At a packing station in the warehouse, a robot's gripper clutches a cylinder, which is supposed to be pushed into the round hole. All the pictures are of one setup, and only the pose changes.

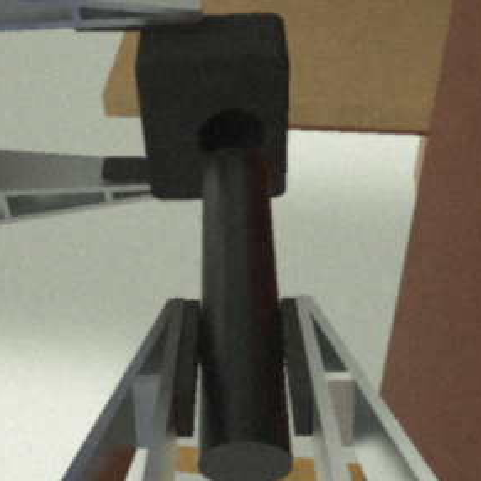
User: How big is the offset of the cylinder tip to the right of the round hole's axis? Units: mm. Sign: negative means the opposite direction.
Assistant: 0.2
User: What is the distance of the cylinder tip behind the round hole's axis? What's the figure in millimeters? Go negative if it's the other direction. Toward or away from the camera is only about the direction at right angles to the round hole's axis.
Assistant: -0.1
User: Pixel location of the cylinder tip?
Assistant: [235, 171]
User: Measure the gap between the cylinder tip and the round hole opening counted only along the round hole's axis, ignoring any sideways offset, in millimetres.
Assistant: 10.5

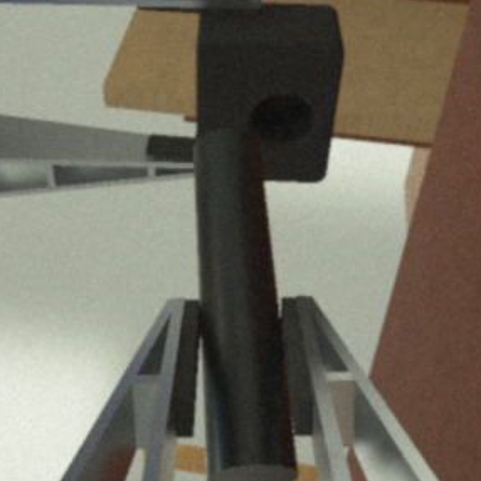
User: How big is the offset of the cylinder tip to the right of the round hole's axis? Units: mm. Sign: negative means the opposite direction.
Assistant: -11.7
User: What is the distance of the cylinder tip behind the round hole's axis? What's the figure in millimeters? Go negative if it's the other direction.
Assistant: -8.9
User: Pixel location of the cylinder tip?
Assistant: [226, 150]
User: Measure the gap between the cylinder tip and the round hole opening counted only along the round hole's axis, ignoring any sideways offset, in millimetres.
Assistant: 19.3

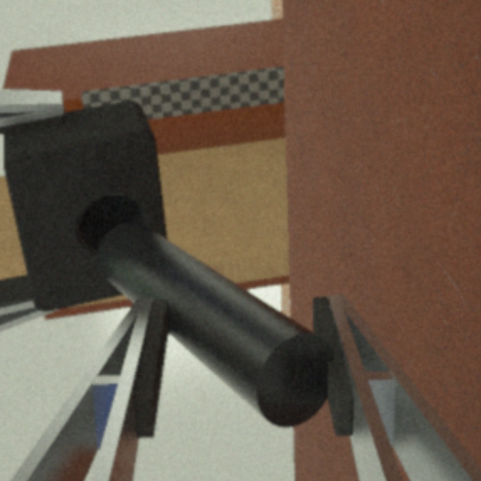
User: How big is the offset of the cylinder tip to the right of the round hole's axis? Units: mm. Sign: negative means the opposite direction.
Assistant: 1.6
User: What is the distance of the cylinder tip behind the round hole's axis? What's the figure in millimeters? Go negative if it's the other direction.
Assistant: 2.5
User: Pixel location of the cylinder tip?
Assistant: [127, 253]
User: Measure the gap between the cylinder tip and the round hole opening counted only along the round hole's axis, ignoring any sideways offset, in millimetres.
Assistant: 7.6
